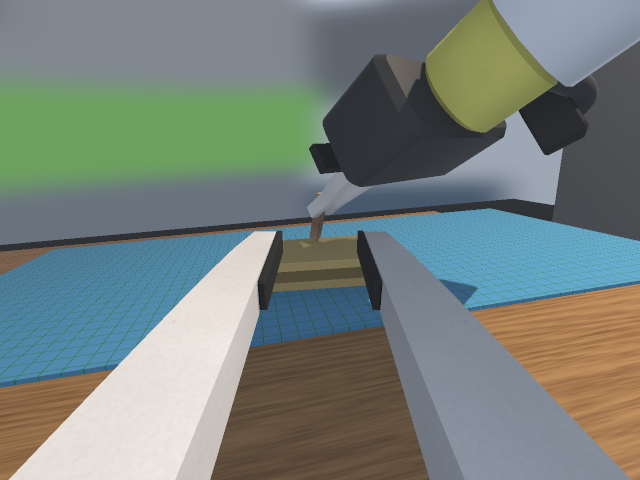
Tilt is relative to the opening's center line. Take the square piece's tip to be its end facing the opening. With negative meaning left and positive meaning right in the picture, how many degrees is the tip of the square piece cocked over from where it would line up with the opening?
-11.7°
